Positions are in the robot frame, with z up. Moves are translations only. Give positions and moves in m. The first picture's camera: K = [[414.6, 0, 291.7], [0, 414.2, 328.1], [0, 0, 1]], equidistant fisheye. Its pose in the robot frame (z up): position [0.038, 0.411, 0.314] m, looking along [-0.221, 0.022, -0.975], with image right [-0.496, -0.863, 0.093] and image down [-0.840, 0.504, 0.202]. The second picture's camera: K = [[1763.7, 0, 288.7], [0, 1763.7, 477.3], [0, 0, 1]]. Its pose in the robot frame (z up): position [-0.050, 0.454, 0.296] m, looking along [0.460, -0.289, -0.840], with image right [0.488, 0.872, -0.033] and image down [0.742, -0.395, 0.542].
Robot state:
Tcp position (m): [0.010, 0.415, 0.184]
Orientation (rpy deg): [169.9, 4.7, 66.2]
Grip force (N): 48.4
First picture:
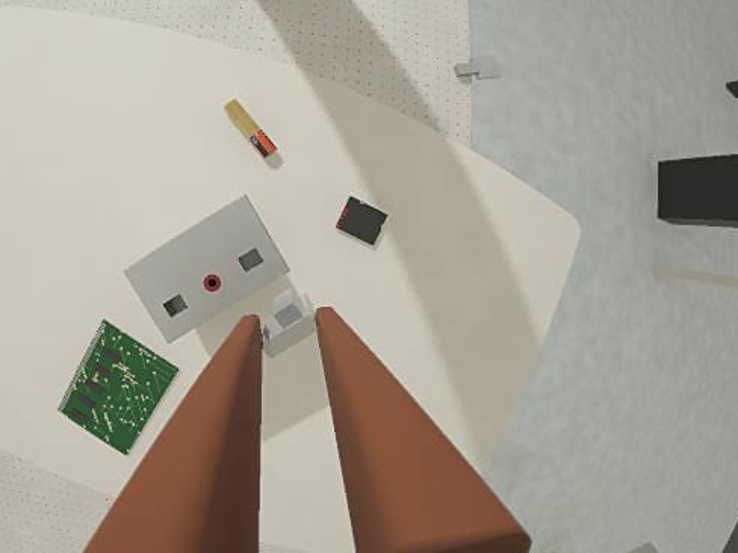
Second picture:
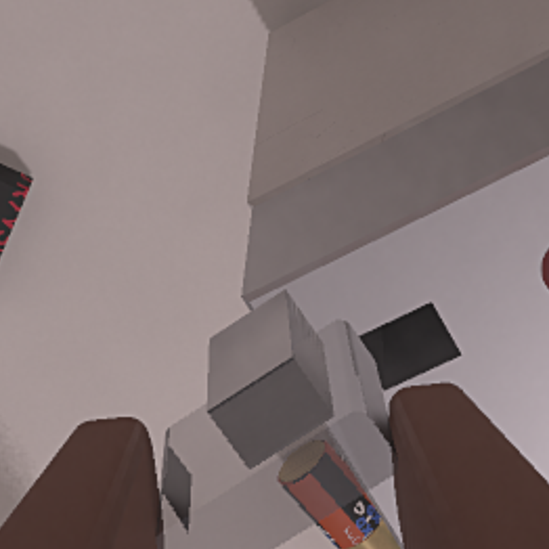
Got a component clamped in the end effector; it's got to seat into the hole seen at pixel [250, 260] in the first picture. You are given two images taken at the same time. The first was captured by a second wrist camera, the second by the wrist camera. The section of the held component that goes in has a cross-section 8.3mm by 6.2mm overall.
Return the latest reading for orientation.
[169.9, 4.7, 66.2]
